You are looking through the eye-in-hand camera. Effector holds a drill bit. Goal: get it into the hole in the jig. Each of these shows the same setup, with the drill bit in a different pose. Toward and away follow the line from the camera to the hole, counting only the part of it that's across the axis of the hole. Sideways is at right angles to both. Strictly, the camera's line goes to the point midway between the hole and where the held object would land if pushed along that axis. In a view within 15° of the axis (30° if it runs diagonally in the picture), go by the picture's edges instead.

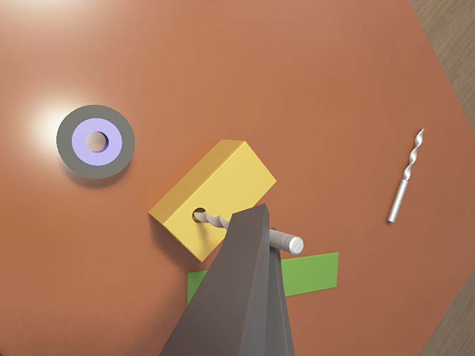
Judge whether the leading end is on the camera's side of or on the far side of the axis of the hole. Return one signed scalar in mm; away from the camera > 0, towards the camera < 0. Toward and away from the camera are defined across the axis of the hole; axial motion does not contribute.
-0.6
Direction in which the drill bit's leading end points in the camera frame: [-0.50, -0.05, 0.86]

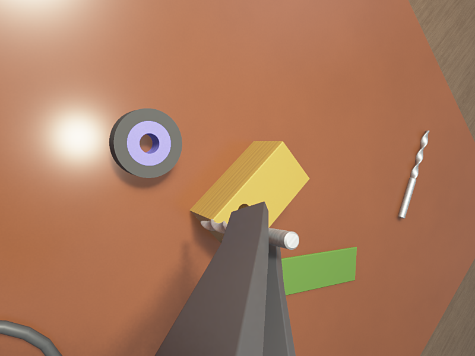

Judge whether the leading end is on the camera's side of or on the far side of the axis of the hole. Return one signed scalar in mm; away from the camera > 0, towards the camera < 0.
-17.2
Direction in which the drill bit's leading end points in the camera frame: [-0.44, 0.03, 0.90]

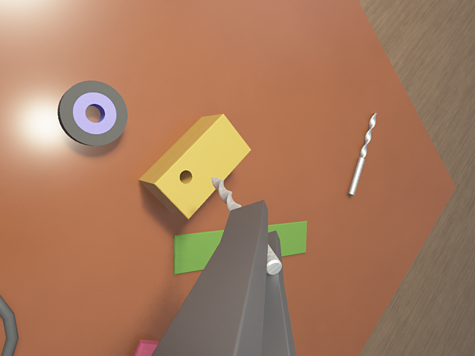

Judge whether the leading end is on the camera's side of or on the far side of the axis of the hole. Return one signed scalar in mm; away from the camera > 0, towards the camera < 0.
+1.5
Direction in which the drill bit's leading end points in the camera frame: [-0.29, -0.37, 0.88]

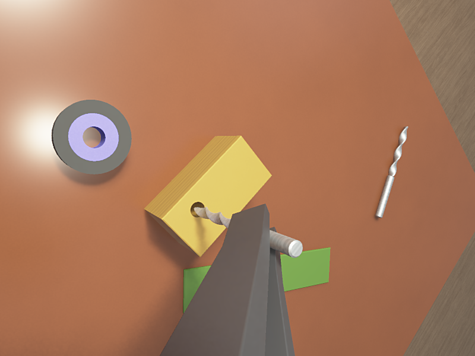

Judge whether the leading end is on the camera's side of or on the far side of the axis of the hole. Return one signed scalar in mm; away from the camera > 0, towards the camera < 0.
0.0
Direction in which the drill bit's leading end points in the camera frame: [-0.50, -0.10, 0.86]

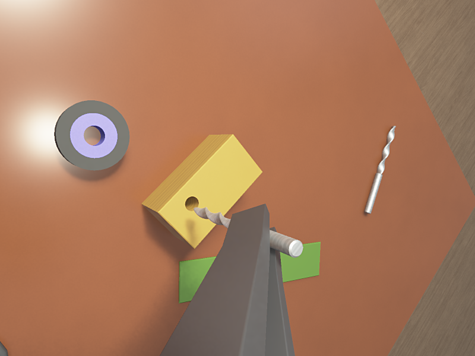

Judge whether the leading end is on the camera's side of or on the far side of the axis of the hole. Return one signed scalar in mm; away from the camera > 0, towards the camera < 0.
-1.6
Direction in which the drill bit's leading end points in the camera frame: [-0.50, -0.09, 0.86]

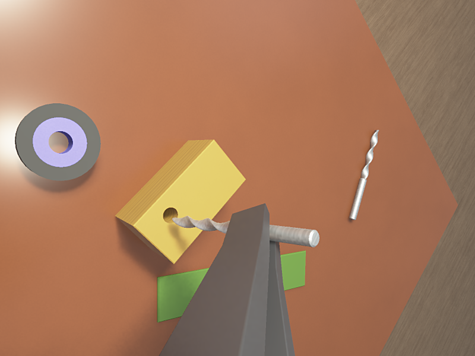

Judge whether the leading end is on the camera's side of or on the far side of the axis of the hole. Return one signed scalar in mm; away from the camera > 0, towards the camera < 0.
+0.7
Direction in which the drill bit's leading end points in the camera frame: [-0.71, 0.00, 0.70]

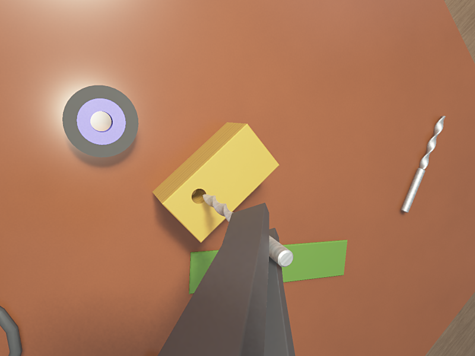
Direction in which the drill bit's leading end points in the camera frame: [-0.40, -0.22, 0.89]

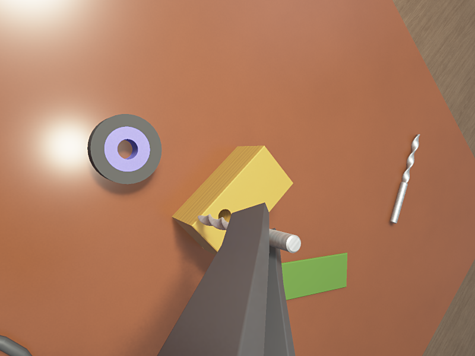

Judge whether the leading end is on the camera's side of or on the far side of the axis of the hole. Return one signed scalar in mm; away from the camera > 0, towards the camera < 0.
-11.9
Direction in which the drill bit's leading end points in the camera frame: [-0.47, -0.02, 0.89]
